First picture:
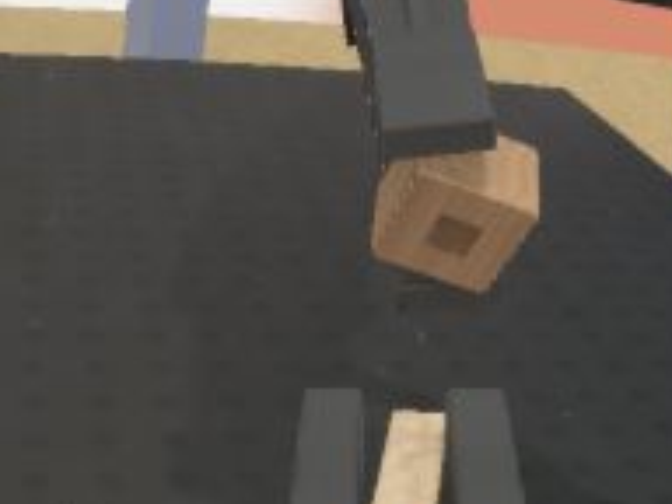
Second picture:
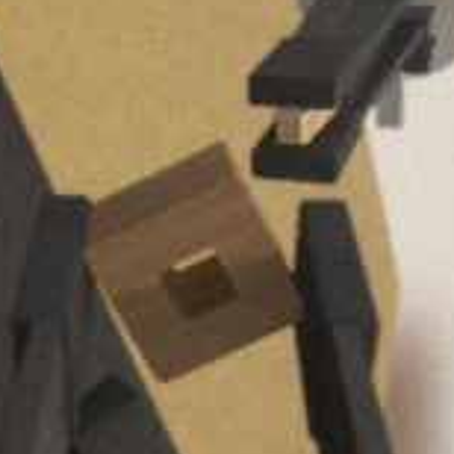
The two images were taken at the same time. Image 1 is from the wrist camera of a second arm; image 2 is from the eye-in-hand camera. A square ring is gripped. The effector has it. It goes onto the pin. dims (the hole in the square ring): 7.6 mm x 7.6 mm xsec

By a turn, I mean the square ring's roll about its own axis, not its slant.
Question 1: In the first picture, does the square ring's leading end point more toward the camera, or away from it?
Toward
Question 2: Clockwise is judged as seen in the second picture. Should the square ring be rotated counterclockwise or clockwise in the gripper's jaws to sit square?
Clockwise
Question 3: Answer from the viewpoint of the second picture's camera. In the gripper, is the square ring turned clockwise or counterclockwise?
Counterclockwise
